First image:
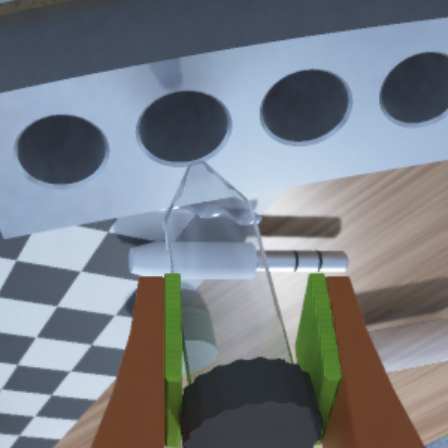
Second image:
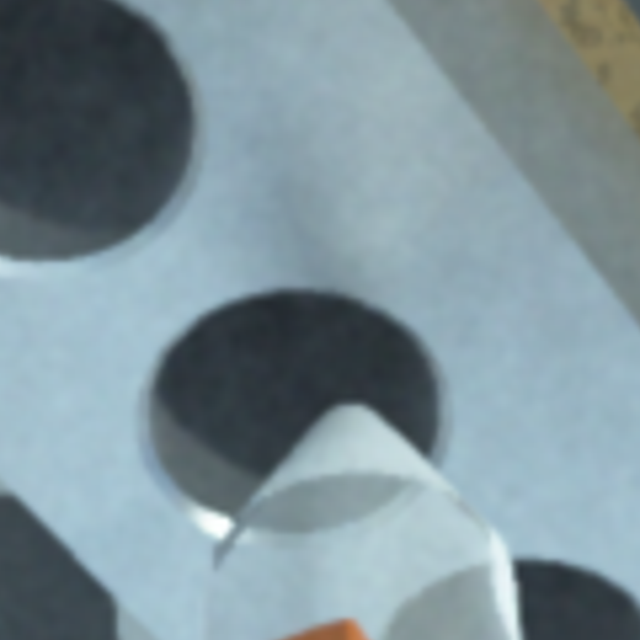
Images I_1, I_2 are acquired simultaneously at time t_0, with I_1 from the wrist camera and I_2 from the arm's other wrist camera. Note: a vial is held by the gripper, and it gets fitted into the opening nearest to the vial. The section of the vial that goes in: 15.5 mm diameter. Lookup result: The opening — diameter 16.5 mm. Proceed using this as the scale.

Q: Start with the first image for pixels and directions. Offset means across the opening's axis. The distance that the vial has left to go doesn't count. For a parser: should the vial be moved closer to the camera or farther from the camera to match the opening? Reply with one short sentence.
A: It should be moved closer to the camera.
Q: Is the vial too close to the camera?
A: No.
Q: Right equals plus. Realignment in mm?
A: -1 mm
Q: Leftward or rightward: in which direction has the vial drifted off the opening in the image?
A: Rightward
